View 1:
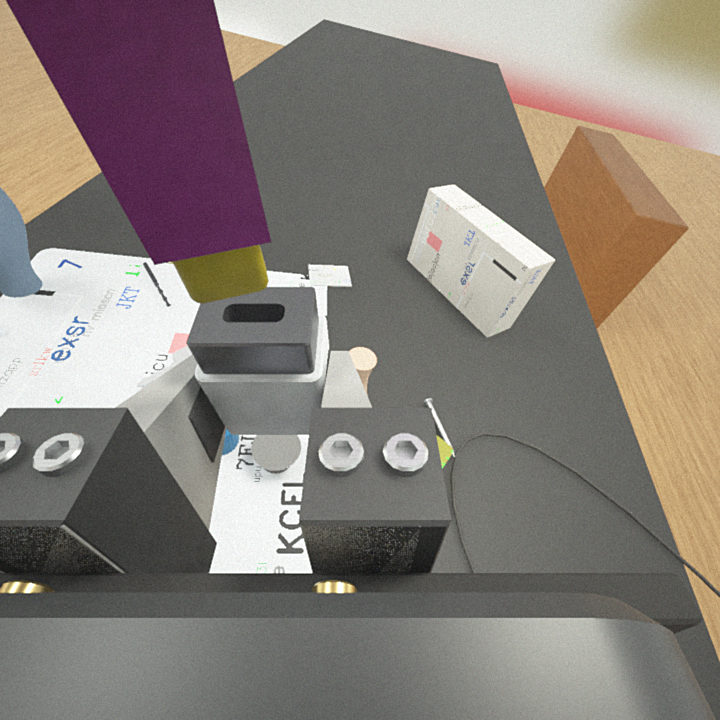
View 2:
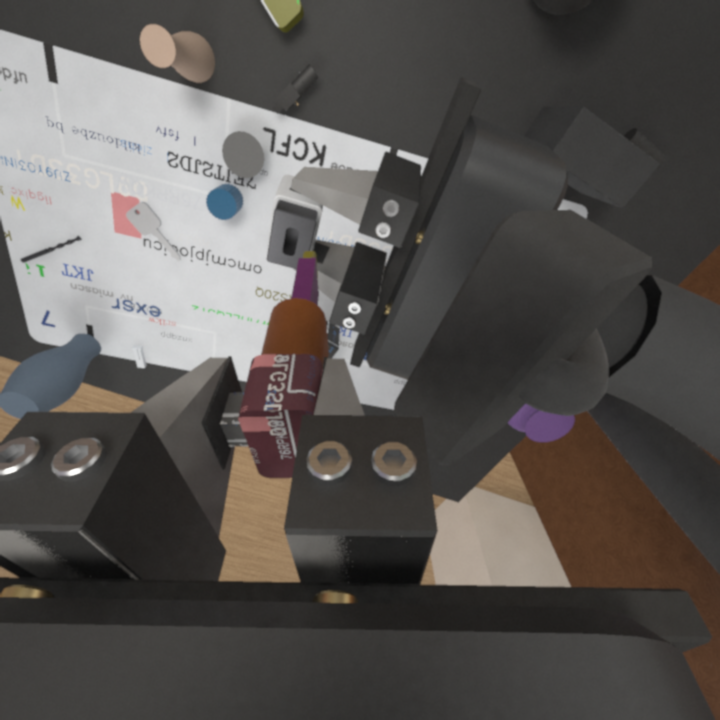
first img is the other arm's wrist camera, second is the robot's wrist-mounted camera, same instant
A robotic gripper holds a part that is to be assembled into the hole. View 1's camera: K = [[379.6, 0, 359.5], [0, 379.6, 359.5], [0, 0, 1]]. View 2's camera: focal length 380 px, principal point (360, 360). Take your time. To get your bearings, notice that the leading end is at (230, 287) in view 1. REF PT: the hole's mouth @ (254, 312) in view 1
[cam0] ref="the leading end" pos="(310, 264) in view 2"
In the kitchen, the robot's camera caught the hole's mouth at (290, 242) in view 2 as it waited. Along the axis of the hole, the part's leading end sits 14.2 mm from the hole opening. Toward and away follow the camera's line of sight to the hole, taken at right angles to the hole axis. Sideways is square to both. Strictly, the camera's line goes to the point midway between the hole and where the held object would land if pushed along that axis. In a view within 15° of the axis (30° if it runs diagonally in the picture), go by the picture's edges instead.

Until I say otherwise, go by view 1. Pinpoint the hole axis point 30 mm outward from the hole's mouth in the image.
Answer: (200, 143)
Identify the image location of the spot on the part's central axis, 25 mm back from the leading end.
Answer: (151, 81)
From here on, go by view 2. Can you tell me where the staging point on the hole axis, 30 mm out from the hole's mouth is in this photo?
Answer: (279, 285)
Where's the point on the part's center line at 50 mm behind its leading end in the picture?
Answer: (296, 364)
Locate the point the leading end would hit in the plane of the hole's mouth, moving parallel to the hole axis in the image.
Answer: (313, 245)
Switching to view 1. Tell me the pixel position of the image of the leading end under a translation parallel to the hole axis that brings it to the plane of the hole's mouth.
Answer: (252, 349)
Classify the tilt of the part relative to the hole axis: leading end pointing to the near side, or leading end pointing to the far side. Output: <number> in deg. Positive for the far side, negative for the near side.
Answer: 0.1
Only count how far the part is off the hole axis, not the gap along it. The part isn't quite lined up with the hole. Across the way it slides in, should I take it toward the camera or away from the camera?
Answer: away
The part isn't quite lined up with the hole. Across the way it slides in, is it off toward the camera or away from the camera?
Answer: toward
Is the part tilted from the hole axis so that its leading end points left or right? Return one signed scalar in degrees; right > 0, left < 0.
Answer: 1.0
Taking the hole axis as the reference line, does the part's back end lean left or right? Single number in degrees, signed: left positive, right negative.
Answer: 1.0
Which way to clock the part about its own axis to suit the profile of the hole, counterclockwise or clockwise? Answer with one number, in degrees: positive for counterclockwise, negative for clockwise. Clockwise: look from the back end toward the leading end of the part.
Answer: -17.4
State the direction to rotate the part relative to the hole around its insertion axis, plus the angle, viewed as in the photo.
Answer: clockwise, 17.4°
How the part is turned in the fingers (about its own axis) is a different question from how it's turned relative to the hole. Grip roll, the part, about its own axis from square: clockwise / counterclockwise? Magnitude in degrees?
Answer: counterclockwise, 0.1 deg
